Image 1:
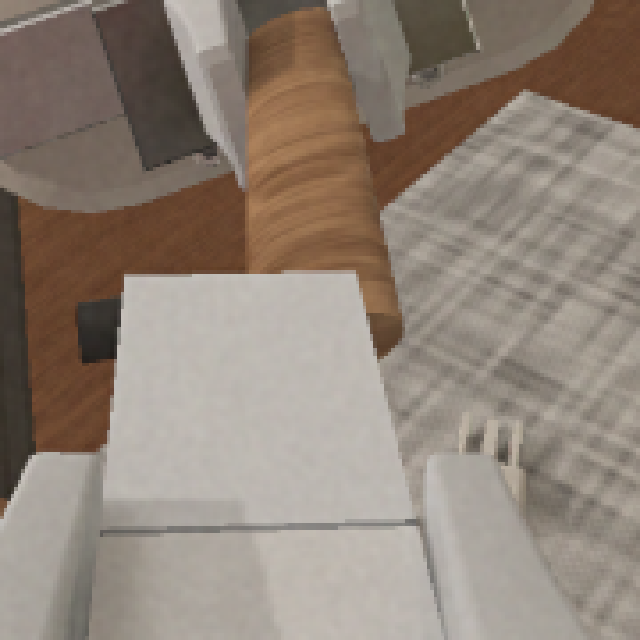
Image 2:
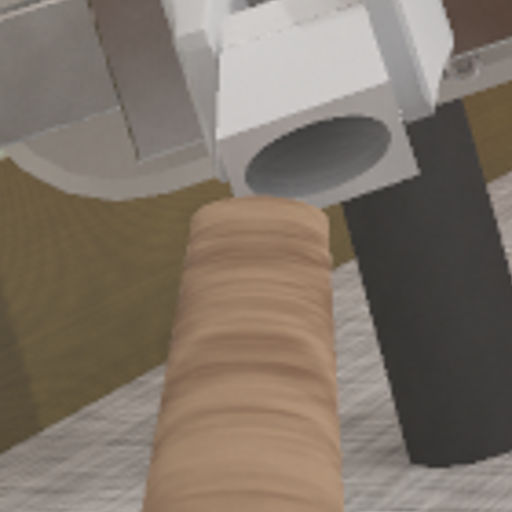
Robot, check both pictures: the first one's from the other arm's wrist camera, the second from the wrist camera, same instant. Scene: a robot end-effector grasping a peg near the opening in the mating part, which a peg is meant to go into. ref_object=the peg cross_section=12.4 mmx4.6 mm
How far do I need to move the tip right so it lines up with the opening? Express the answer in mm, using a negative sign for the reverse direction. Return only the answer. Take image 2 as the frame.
6

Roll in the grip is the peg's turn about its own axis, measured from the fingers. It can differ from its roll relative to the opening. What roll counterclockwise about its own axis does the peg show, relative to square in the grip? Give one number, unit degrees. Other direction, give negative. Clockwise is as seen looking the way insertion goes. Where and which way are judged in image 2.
0

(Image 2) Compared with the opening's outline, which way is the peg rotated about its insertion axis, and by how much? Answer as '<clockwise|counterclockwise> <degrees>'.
clockwise 19

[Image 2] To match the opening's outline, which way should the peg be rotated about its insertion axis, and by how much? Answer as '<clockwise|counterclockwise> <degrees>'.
counterclockwise 19

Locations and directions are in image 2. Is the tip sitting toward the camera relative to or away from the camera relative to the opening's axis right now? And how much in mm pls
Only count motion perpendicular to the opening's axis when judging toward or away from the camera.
away, 4 mm

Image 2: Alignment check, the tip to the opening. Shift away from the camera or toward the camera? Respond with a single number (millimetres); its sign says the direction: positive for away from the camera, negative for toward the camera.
-4
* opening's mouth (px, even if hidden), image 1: [240, 336]
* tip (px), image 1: [326, 352]
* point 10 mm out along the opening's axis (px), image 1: [236, 274]
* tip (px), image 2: [259, 221]
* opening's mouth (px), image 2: [318, 157]
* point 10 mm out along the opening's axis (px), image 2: [323, 197]
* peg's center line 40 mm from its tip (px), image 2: [245, 464]
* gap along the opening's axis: 3 mm
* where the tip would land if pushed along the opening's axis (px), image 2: [259, 209]
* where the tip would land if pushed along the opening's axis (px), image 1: [330, 372]

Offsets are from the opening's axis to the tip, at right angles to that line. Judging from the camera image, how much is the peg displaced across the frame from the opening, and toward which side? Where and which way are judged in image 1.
6 mm toward the right

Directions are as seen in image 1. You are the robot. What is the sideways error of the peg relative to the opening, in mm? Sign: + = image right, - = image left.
+6 mm

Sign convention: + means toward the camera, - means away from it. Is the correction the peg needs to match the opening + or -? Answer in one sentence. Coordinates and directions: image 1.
The correction is +.

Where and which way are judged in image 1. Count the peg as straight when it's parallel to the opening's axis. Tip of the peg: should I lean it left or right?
Right.

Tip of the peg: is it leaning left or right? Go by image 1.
Left.
